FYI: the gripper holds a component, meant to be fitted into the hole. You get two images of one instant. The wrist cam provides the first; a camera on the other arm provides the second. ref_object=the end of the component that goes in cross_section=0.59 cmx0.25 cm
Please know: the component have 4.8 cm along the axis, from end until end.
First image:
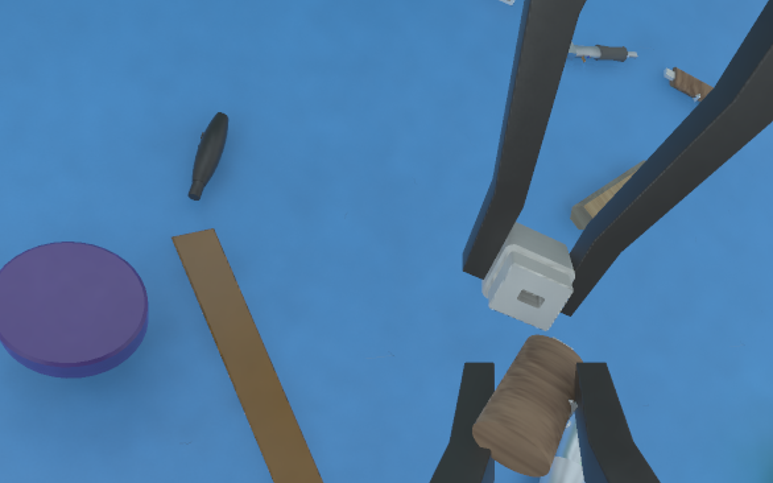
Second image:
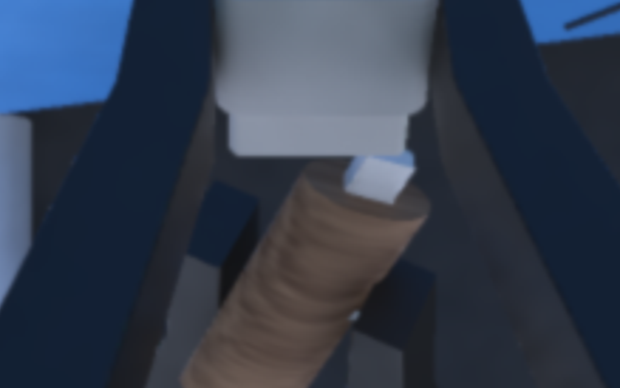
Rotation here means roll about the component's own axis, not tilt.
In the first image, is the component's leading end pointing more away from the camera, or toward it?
Away

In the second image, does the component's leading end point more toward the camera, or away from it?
Toward

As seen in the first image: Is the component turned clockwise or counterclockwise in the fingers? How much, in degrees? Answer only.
27.8° clockwise
